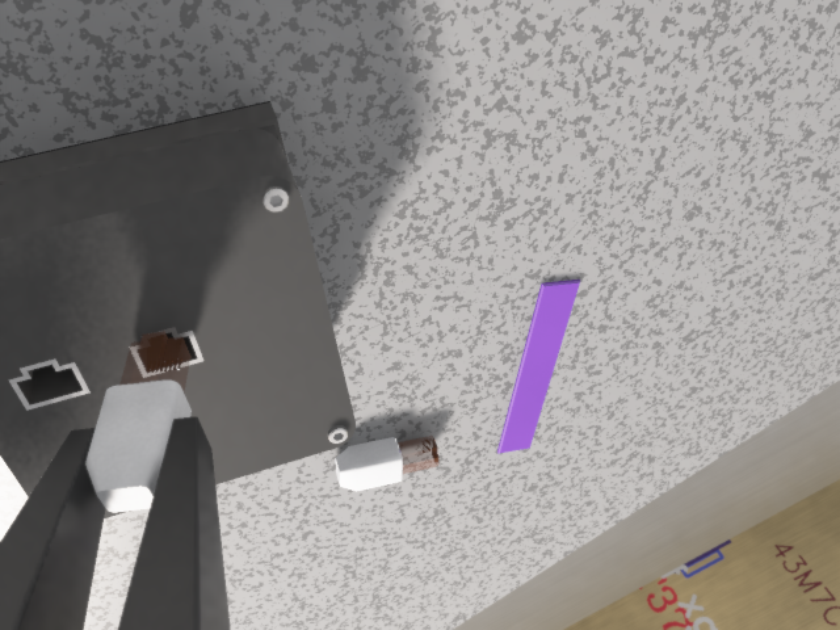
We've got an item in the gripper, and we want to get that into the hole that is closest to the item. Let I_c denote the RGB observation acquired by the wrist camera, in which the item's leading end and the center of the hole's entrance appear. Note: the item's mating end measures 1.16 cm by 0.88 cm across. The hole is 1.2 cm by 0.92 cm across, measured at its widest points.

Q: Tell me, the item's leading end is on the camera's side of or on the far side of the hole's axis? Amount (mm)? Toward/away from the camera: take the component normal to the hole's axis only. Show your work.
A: Tip at (161, 348), hole at (167, 354)
Gap along the axis ≈ 1.7 mm
Pushed straight in, it lands at (161, 344)
Its miss has a component of 10.1 px towards the camera
Scale that way ≈ 3.51 px/mm
Offset = 10.1 / 3.51 = 2.9 mm
=> 2.9 mm to the camera's side
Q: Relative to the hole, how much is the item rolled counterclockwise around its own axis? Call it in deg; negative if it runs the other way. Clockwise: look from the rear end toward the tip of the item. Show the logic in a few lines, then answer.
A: Across its tip, its midline runs from (136, 351) to (186, 346)
Matched to the hole, that would run from (136, 352) to (186, 345)
So it's rolled about 2° clockwise
=> -2
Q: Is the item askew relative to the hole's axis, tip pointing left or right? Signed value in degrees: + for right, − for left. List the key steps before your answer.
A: Tip at (161, 348)
30 mm back along its center line: (136, 458)
If it were straight, that would be at (162, 438)
The difference has a component of 26.9 px left
At about 5.41 px/mm, that's 26.9 / 5.41 = 5.0 mm
Its rear end leans asin(5.0 / 30) = 10° that way, so its tip points right
=> 10
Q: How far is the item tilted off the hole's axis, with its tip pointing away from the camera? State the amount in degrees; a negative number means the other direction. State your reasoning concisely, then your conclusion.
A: Tip at (161, 348)
30 mm back along its center line: (136, 458)
If it were straight, that would be at (162, 438)
The difference has a component of 21.6 px away from the camera
At about 3.78 px/mm, that's 21.6 / 3.78 = 5.7 mm
Its rear end leans asin(5.7 / 30) = 11° that way, so its tip points towards the camera
=> -11
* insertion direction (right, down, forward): [-0.28, -0.54, 0.80]
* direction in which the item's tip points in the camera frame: [-0.08, -0.68, 0.73]
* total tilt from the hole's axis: 15°
